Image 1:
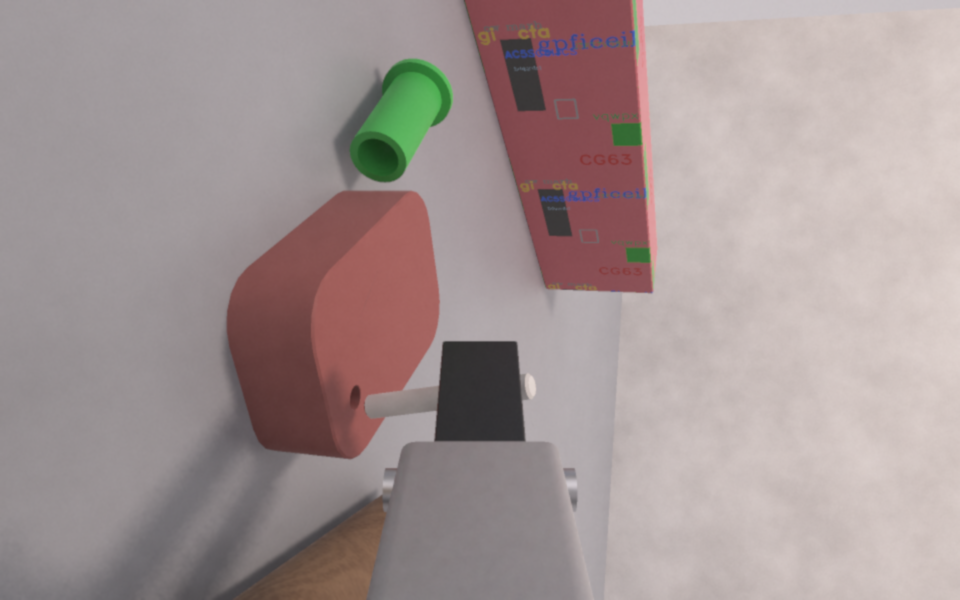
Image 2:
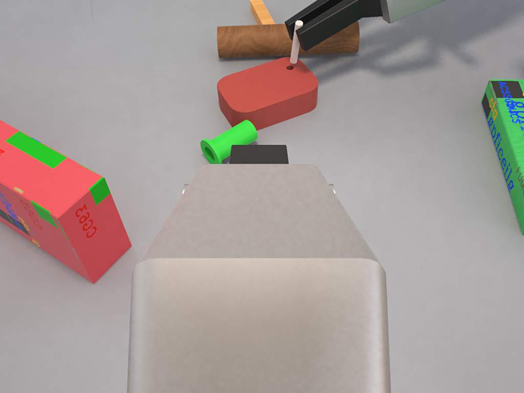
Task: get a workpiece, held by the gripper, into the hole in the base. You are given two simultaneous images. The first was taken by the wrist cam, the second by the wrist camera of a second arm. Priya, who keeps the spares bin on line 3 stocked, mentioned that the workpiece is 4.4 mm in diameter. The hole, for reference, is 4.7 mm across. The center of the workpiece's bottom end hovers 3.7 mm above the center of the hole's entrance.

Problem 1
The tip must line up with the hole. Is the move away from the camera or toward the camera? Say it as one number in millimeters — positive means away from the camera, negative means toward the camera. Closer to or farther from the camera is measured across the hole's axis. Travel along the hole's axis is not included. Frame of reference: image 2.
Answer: -1.2
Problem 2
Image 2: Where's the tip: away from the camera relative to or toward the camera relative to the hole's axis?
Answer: Away
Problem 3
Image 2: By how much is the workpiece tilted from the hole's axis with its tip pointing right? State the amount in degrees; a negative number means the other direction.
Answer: -6
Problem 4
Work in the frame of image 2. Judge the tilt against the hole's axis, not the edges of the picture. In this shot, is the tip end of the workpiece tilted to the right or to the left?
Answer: It's tilted to the left.
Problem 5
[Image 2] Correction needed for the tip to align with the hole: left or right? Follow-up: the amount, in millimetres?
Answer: Left, 2.0 mm
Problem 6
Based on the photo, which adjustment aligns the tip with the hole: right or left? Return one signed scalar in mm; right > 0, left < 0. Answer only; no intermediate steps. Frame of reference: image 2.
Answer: -2.0
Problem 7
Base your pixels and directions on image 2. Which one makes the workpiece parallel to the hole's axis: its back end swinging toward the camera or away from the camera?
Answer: Away
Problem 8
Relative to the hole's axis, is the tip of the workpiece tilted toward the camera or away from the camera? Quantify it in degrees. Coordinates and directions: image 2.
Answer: Away, 12 degrees
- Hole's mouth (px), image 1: [355, 397]
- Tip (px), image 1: [368, 407]
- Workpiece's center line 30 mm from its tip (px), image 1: [518, 387]
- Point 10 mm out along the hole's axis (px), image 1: [404, 402]
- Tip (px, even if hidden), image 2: [293, 61]
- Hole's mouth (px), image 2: [290, 67]
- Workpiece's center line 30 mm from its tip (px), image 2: [298, 25]
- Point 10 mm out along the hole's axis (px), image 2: [290, 54]
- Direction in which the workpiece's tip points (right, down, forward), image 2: [-0.05, 0.47, 0.88]
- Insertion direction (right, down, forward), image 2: [0.04, 0.64, 0.77]
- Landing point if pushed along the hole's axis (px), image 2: [293, 66]
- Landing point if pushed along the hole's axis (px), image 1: [350, 405]
